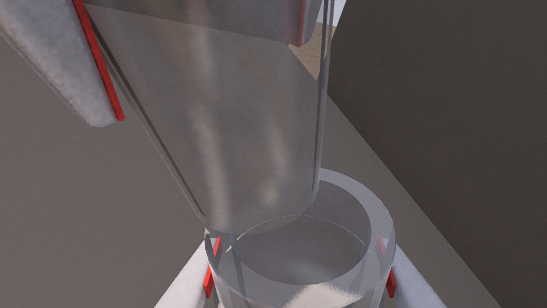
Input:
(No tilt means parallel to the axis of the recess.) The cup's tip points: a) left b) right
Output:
b
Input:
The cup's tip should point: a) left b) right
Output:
a
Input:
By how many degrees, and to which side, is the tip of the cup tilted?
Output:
5° to the right
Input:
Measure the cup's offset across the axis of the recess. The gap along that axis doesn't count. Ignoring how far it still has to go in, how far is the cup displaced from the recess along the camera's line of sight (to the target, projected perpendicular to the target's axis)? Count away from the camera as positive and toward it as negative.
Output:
+7.1 mm
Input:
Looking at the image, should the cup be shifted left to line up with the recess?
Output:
No
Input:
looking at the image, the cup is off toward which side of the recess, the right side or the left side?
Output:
the left side
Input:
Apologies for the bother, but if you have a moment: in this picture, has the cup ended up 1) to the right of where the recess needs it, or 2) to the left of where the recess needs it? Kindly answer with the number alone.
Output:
2
